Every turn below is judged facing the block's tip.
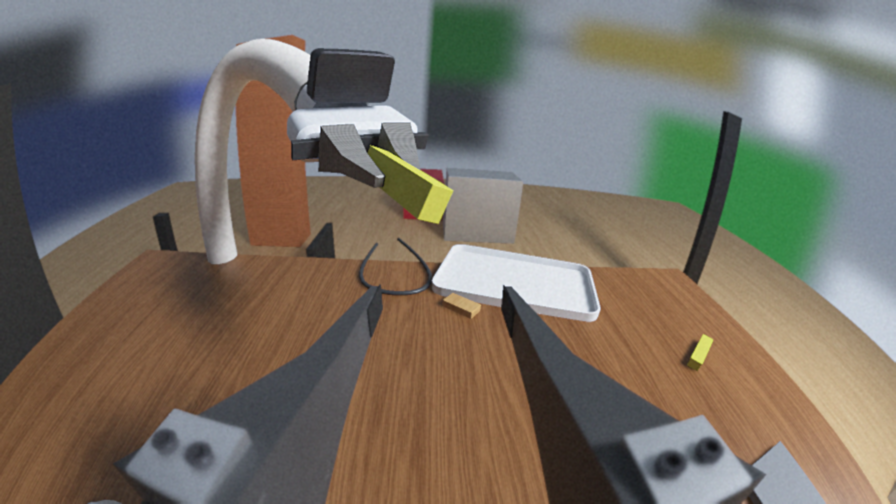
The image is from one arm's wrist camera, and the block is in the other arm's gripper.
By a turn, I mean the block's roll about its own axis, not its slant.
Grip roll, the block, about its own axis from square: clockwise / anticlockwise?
clockwise
